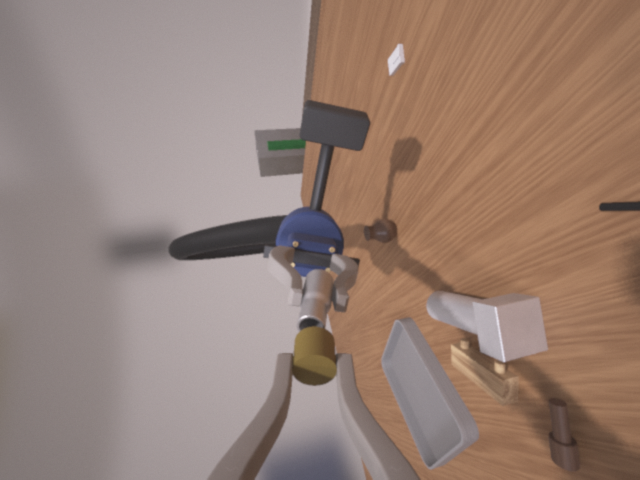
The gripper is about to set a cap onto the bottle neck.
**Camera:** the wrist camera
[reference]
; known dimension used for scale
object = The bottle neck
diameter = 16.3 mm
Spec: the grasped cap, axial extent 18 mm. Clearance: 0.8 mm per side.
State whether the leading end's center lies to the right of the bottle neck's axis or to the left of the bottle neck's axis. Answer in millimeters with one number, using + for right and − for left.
+3

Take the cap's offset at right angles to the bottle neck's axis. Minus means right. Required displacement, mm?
3 mm

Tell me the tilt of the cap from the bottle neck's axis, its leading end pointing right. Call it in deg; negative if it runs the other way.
-7

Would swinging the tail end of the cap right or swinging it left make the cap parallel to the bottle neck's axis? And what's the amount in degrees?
left, 7 degrees

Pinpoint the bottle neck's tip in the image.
[310, 327]

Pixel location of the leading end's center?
[314, 341]

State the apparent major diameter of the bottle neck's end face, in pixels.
29 px

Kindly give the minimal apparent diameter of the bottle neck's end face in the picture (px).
22 px

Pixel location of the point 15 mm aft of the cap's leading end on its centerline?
[314, 365]

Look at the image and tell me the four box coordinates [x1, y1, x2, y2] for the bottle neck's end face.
[296, 316, 325, 338]

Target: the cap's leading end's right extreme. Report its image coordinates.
[334, 343]

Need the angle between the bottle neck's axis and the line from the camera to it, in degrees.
45 degrees

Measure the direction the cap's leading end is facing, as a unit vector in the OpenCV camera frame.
[0.00, -0.44, 0.90]

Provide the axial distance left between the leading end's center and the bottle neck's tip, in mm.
8 mm

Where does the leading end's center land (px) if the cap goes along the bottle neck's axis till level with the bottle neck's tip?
[316, 330]
